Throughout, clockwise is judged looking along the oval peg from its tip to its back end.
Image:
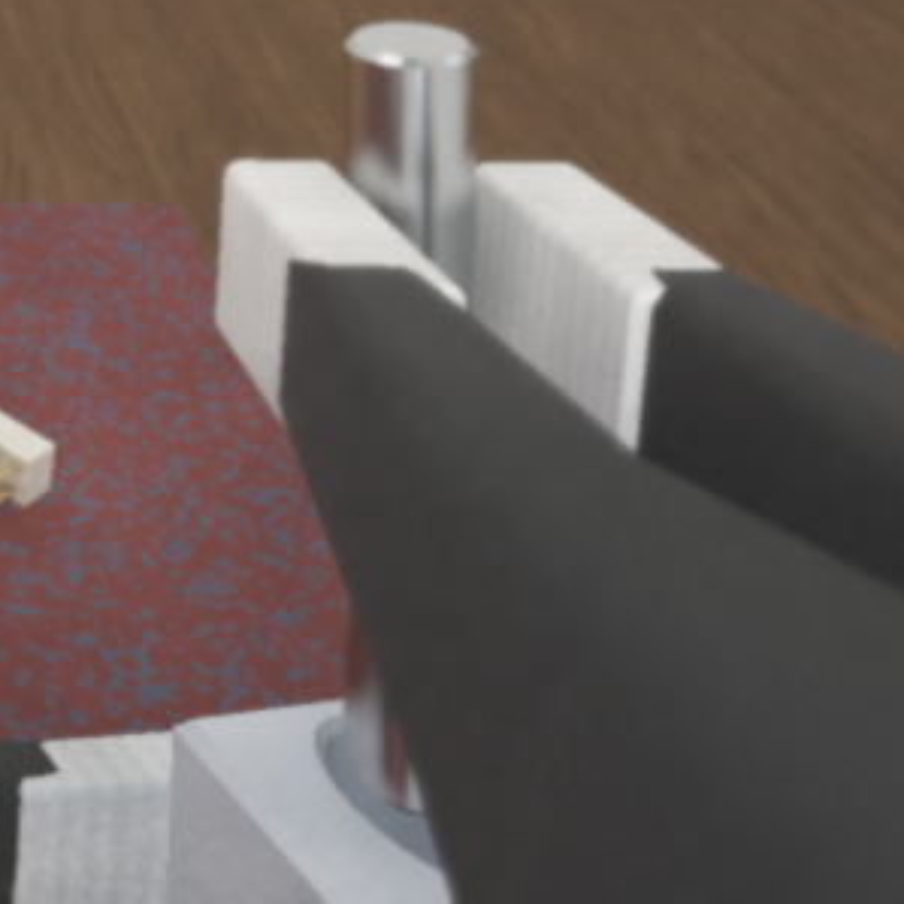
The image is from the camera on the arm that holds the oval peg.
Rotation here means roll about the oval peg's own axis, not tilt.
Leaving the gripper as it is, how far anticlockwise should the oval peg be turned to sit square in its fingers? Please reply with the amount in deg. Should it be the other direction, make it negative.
-14
